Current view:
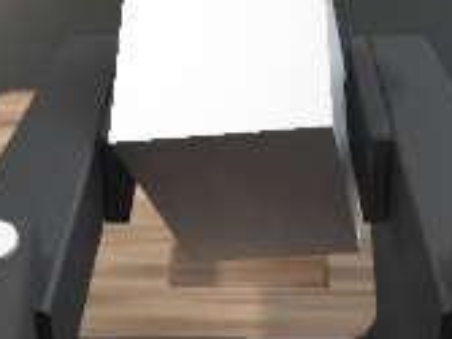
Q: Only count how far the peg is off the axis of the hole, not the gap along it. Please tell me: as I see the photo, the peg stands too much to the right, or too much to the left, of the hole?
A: Too much to the right
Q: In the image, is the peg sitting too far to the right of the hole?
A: Yes
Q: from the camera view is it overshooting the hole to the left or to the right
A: to the right
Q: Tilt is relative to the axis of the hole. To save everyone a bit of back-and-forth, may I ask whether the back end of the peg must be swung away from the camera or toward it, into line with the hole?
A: Toward
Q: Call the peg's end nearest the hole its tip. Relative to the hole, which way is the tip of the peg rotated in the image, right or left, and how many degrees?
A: Right, 10.2 degrees
